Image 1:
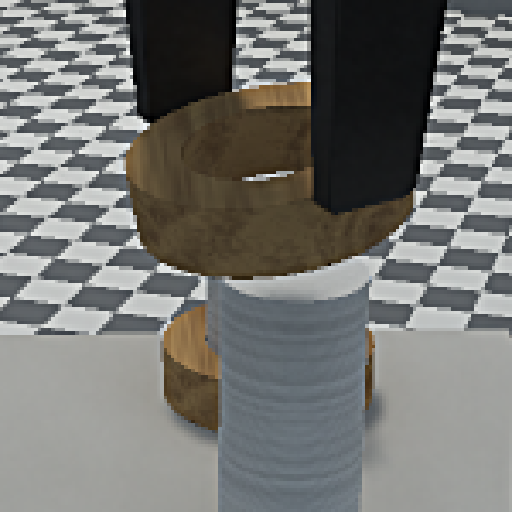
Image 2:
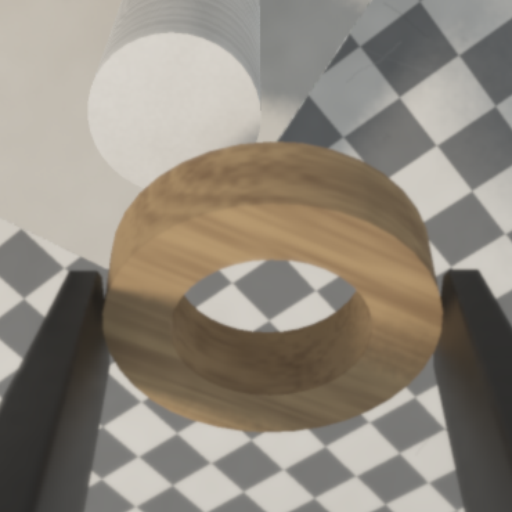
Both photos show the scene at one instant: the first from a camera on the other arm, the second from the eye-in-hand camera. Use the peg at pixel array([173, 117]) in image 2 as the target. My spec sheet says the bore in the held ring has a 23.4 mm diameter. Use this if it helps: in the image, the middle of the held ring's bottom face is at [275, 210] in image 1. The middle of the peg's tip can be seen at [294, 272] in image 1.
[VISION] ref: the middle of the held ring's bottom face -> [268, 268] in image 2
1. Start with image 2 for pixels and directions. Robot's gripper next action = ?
Swing the held ring's tail end 11° to the near side, pivoting on its leading end. Shift the held ring 13 mm left and 12 mm to the near side. Then slide it straight on.
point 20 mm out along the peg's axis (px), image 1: [297, 147]
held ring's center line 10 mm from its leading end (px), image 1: [265, 145]
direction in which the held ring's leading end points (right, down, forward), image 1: [0.16, 0.88, 0.46]
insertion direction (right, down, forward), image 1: [0.00, 0.93, 0.36]
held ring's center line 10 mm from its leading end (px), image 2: [270, 328]
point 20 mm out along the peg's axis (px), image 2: [161, 192]
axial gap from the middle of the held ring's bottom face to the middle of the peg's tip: 16 mm
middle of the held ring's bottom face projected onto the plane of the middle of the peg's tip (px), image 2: [267, 202]
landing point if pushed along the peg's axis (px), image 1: [273, 318]
